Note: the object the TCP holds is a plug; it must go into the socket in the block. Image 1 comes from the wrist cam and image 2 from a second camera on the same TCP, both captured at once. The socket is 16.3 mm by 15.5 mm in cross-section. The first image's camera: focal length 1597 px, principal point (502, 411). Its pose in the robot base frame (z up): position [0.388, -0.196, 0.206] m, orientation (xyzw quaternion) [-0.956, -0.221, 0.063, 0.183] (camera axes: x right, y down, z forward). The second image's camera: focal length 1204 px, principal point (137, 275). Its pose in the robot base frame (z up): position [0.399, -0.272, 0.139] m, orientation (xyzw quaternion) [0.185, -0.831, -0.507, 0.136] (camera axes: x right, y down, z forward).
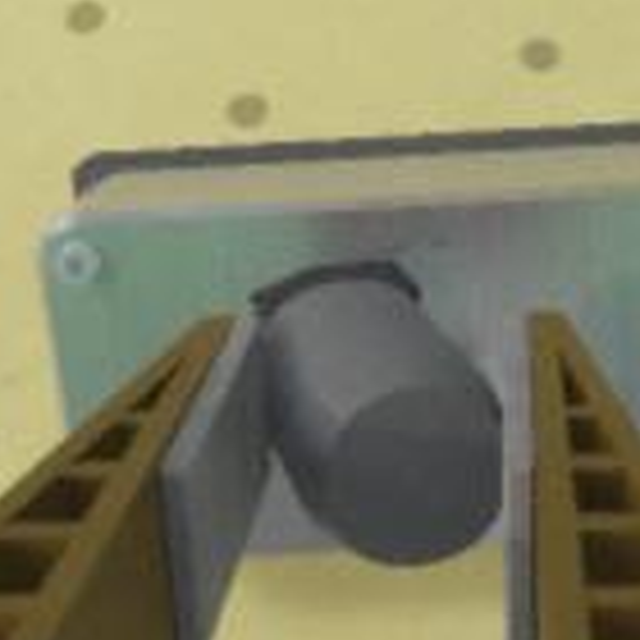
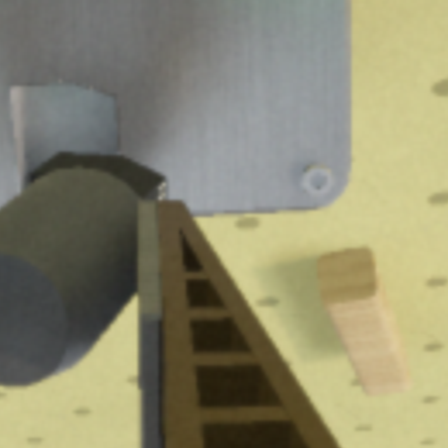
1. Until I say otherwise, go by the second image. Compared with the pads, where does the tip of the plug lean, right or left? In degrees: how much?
right, 17.0 degrees
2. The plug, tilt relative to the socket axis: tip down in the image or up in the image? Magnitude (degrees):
up, 0.7 degrees
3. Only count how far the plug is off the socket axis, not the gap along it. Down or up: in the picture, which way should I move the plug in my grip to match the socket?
up
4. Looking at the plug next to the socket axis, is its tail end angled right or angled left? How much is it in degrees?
left, 17.0 degrees
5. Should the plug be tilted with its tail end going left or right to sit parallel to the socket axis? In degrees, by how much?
right, 17.0 degrees
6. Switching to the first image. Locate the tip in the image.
(325, 339)
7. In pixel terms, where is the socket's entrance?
(412, 315)
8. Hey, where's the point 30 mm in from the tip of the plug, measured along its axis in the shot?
(392, 439)
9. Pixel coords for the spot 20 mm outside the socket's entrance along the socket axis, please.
(402, 372)
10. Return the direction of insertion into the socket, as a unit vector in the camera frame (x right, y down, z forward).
[0.00, -0.35, 0.94]
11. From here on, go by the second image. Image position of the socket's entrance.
(65, 137)
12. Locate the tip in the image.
(114, 210)
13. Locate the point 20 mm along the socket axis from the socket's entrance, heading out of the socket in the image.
(57, 173)
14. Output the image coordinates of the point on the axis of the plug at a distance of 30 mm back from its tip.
(31, 290)
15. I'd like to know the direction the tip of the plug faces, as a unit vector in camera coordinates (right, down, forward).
[0.29, -0.35, 0.89]
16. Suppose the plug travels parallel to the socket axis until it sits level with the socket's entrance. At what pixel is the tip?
(116, 166)
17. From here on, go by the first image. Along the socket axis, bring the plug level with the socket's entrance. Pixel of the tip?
(345, 279)
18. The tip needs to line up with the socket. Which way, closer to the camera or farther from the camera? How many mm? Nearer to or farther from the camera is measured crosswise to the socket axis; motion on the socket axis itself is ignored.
farther, 2.3 mm
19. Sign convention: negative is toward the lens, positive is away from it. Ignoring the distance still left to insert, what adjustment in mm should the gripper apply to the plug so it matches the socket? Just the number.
2.3
